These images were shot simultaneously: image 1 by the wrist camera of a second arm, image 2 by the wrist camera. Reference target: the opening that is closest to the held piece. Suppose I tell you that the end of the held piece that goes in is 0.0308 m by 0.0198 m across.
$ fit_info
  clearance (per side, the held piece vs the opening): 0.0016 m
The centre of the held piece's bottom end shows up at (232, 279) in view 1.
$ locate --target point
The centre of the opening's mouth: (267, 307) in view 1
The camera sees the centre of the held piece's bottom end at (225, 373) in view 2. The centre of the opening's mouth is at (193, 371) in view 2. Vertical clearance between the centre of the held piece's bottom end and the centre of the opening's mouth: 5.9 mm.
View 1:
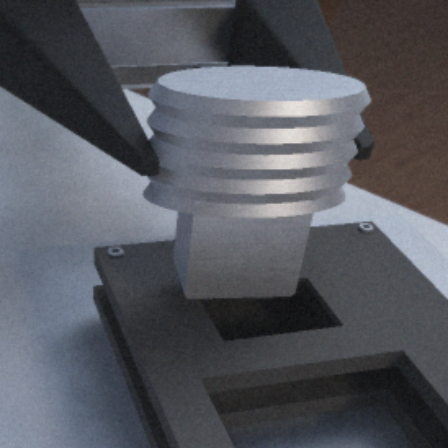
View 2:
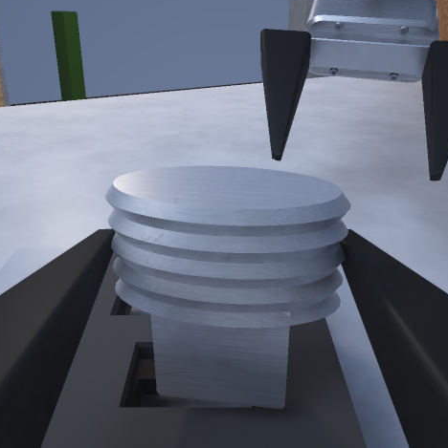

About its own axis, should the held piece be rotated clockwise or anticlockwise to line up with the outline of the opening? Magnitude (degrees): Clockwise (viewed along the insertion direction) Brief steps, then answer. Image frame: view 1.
Across its bottom, its midline runs from (181, 280) to (282, 278)
Matched to the opening, that would run from (182, 284) to (279, 274)
So it's rolled about 8° clockwise
Answer: 8° anticlockwise

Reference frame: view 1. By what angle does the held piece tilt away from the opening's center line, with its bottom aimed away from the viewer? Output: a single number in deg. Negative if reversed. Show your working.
If it were straight, the held piece would be seen about 58° from end-on
It's seen about 59° from end-on
Its top leans 59 - 58 = 1° away from the viewer, so its bottom points toward the viewer
Answer: -1

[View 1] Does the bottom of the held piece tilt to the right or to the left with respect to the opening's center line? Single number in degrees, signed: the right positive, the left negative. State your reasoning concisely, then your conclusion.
Bottom at (232, 279)
50 mm back along its center line: (261, 94)
If it were straight, that would be at (262, 96)
The difference has a component of 1.6 px to the left
At about 4.27 px/mm, that's 1.6 / 4.27 = 0.4 mm
Its top leans asin(0.4 / 50) = 0° that way
Answer: 0

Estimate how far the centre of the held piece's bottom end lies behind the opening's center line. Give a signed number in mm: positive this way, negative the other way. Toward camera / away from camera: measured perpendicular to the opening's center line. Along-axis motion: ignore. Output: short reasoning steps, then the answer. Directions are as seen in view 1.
View 1: bottom at (232, 279), opening at (267, 307)
View 2: bottom at (225, 373), opening at (193, 371)
Let g be the gap along the axis, d the offset away from view 1's camera, and s the offset to the right in view 1
s ≈ -11.2 mm
In view 1 it looks 5.9 mm out along the axis: 0.83 g + 0.55 d + 0.02 s = 5.9
In view 2 it looks -0.9 mm out along the axis: 0.74 g - 0.57 d + 0.36 s = -0.9
Solving: g = 5.9 mm, d = 2.2 mm
Answer: 2.2

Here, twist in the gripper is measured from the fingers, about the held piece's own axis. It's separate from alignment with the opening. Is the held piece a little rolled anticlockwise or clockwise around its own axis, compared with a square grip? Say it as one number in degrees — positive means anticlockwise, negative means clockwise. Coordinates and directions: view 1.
-8

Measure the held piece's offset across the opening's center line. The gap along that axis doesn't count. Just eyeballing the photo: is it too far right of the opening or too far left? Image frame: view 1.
It's too far left.

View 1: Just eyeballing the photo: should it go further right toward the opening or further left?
It should go further right.

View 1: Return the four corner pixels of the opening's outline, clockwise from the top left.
(198, 291), (305, 279), (339, 324), (225, 338)

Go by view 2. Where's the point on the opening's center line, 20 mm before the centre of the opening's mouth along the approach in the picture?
(191, 311)

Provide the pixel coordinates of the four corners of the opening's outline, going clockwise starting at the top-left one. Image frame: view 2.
(138, 344), (252, 344), (257, 404), (123, 404)

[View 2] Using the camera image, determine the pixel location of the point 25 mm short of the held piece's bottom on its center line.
(225, 292)

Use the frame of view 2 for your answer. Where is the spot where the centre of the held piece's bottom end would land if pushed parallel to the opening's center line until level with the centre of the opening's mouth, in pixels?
(225, 391)

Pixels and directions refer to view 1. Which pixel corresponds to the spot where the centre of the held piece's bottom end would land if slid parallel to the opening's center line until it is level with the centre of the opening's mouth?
(229, 296)
